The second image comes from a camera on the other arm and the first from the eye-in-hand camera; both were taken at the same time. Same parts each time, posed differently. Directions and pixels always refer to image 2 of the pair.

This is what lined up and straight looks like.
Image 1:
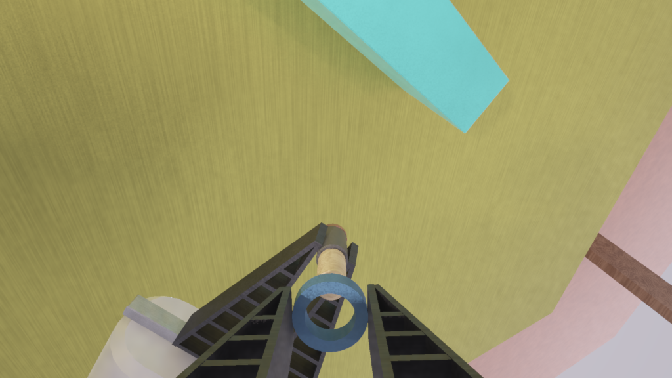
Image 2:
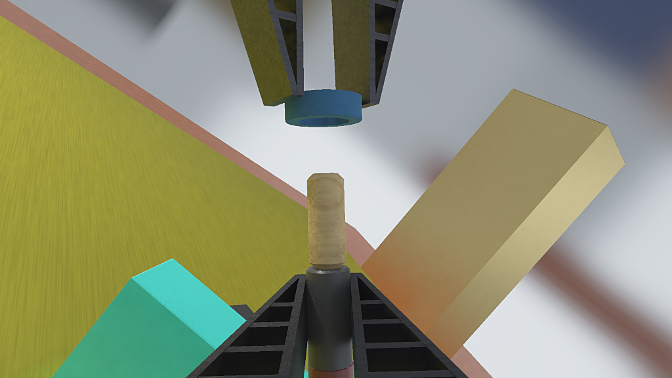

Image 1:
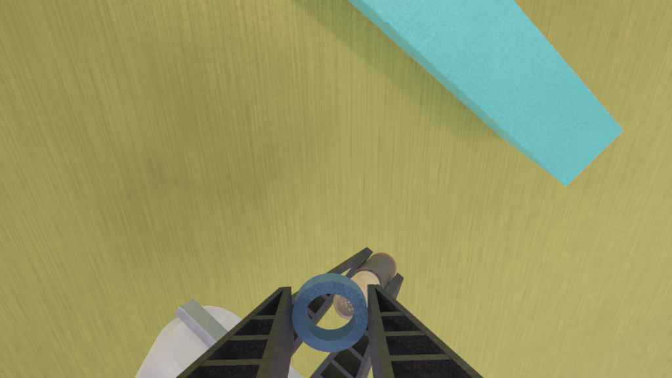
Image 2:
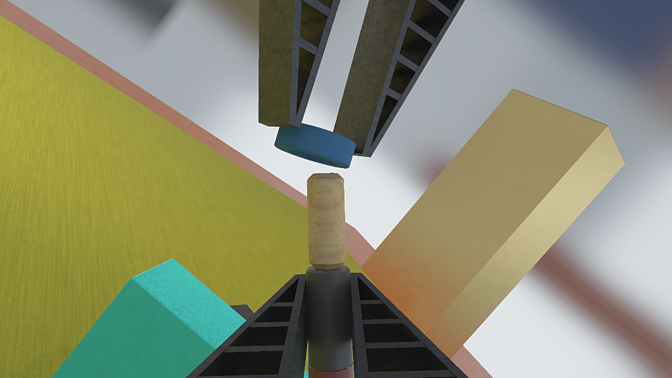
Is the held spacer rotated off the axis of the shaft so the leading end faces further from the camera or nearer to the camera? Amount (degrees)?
2° nearer
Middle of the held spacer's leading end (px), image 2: [311, 157]
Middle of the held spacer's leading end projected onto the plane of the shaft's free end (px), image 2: [312, 173]
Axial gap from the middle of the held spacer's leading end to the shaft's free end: 4.4 mm

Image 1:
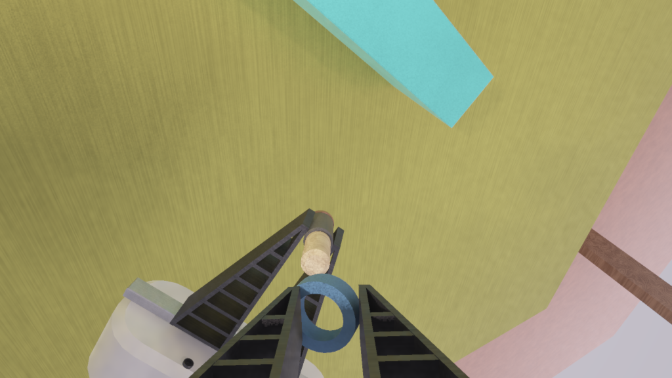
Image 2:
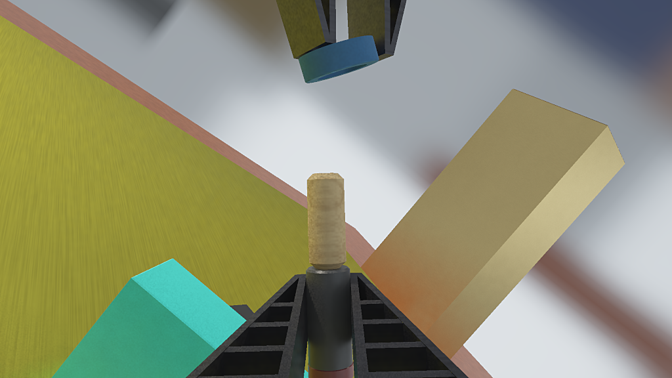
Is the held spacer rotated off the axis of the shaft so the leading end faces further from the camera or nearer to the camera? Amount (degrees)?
10° further
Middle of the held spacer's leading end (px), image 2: [342, 72]
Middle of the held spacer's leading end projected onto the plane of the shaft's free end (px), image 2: [345, 172]
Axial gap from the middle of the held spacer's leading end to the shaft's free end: 28.1 mm
